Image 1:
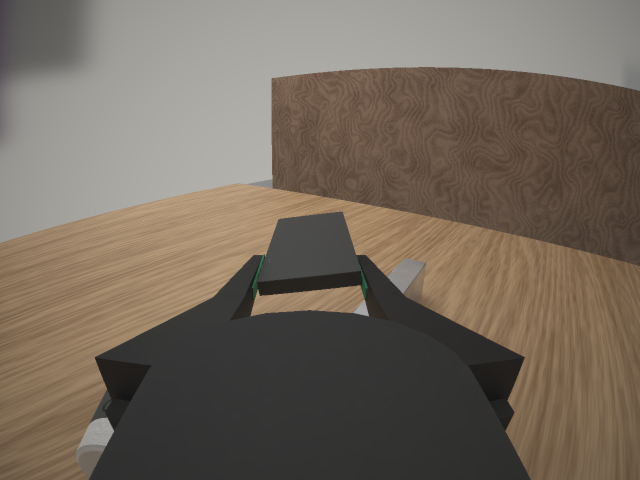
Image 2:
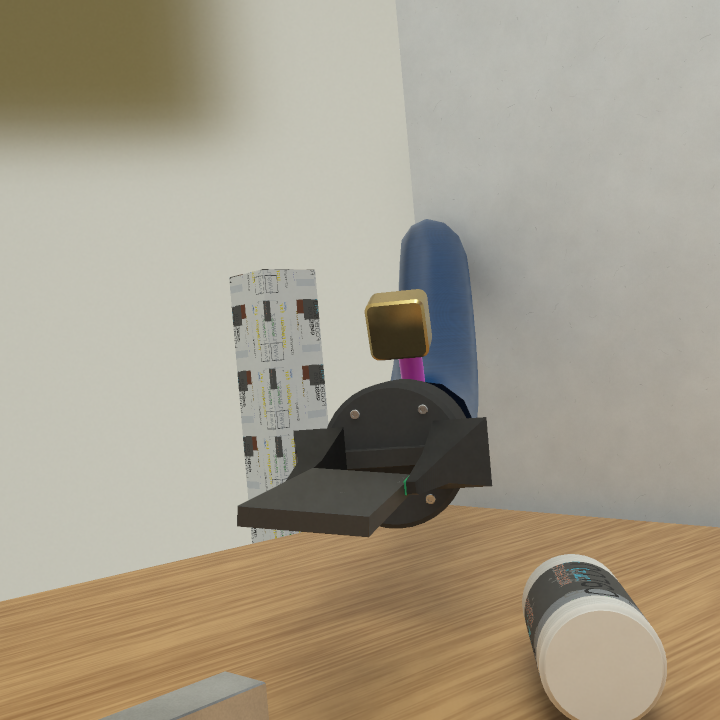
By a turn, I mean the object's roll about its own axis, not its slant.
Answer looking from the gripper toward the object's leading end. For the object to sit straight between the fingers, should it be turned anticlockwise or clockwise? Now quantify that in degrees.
clockwise, 7 degrees

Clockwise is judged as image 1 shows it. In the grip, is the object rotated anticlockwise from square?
yes

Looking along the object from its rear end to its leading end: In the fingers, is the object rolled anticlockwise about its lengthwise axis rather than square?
yes

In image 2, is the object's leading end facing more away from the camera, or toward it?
toward
